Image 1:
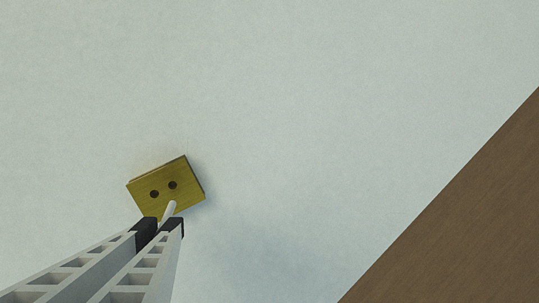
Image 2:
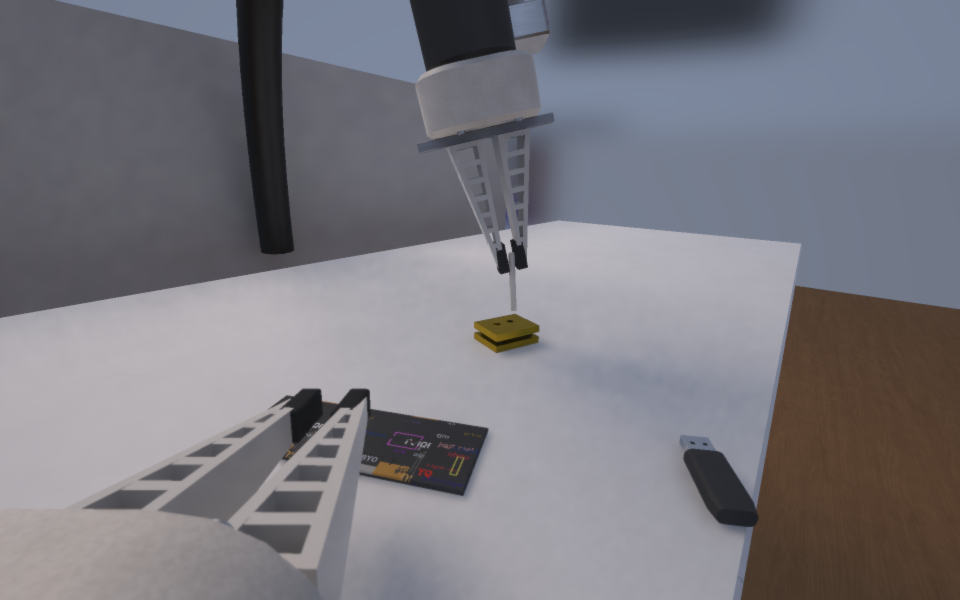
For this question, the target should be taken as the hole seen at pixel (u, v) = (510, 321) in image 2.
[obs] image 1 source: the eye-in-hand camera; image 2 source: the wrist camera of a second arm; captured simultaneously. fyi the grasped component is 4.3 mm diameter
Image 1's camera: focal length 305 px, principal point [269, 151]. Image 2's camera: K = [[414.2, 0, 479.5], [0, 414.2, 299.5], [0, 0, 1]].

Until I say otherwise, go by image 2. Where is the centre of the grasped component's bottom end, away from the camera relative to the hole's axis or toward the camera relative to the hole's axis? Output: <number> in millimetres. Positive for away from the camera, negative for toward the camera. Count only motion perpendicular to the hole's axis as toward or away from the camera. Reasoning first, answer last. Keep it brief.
Image 2: tip at [513, 309], hole at [510, 321]
Image 1: tip at [172, 203], hole at [172, 185]
Let g be the gap along the axis, d the offset away from image 2's camera, and s the offset to the right in image 2
s ≈ 2.2 mm
In image 2 it looks 8.2 mm out along the axis: 0.94 g + 0.35 d = 8.2
In image 1 it looks 10.3 mm out along the axis: 0.28 g - 0.96 d - 0.07 s = 10.3
Solving: g = 11.5 mm, d = -7.5 mm
Answer: -7.5

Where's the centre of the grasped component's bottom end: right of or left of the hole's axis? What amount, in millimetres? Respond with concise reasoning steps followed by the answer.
Tip at [513, 309], hole at [510, 321]
Gap along the axis ≈ 11.6 mm
Pushed straight in, it lands at [513, 325]
Its miss has a component of 3.0 px right
Scale that way ≈ 1.37 px/mm
Offset = 3.0 / 1.37 = 2.2 mm
Answer: right, 2.2 mm

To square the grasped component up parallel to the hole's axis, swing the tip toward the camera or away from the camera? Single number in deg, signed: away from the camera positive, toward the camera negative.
-6

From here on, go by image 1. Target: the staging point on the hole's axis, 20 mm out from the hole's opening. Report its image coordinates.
[169, 195]

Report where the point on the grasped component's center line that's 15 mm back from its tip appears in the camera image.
[167, 215]

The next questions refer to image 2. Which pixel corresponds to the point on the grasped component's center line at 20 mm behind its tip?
[512, 283]

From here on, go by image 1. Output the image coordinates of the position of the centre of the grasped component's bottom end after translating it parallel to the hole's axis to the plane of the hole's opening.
[174, 197]

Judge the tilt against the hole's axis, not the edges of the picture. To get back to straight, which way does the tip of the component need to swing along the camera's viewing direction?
Away from the camera

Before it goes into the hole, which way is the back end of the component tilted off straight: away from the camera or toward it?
The back end is tilted 6° away from the camera.

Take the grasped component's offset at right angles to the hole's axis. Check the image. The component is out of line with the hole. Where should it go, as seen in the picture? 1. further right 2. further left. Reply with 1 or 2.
2
